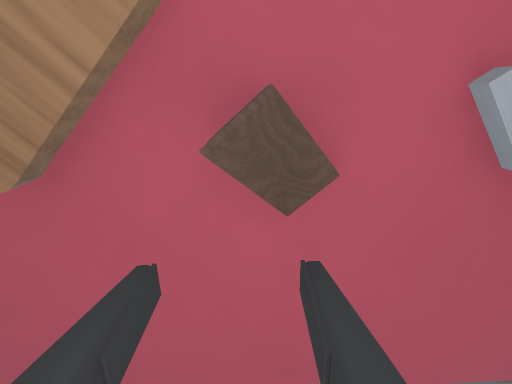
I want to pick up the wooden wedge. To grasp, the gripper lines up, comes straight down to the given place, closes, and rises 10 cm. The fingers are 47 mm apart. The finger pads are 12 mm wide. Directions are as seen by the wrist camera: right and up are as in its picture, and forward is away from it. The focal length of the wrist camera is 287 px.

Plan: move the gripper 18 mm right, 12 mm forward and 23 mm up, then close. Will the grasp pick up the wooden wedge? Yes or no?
No
